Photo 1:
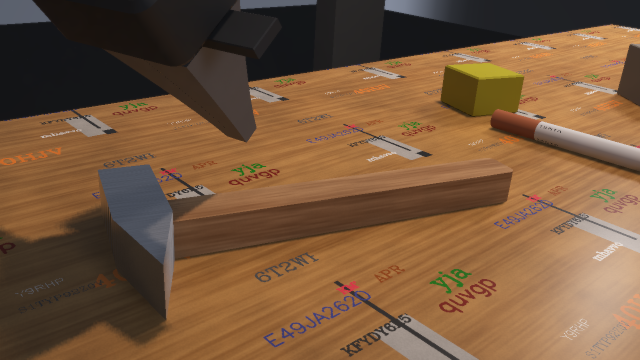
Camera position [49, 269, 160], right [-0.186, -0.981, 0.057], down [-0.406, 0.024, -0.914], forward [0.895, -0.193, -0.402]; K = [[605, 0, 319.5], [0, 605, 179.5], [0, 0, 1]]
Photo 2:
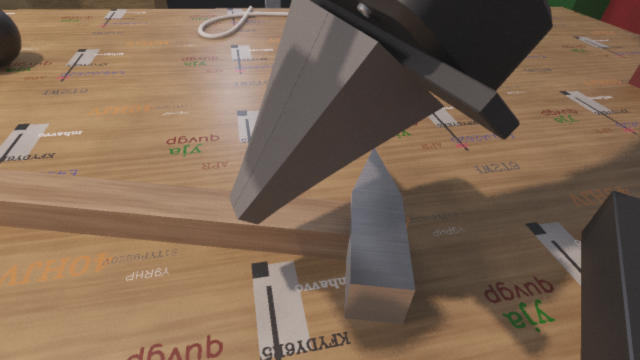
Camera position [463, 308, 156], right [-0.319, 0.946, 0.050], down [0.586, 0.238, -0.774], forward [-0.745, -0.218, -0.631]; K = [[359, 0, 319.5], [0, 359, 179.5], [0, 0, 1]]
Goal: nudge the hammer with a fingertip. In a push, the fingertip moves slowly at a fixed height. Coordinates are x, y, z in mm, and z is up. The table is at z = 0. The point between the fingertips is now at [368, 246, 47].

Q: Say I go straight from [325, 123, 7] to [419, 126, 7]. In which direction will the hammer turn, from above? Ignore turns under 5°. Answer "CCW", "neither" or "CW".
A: CCW
